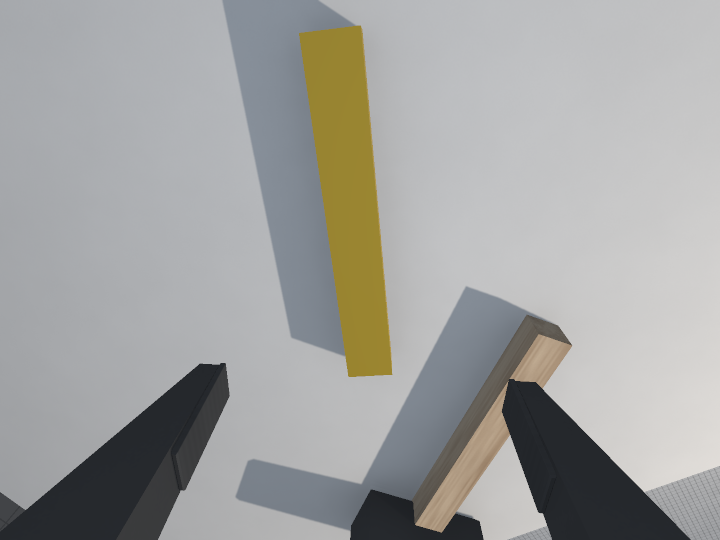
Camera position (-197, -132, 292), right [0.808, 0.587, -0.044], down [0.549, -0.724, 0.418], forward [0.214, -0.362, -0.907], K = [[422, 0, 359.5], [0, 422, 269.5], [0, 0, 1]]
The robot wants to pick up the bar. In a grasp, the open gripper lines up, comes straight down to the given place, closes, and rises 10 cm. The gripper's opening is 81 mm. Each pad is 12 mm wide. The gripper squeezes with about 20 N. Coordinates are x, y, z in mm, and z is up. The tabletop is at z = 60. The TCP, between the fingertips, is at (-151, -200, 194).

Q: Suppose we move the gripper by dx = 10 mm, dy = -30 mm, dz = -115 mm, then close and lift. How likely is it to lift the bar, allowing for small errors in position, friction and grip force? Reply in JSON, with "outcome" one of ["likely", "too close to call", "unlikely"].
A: {"outcome": "too close to call"}

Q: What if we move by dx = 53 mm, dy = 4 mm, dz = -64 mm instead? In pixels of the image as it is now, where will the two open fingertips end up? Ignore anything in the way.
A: (379, 339) and (559, 348)

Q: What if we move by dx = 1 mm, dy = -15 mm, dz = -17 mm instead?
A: (225, 375) and (461, 388)
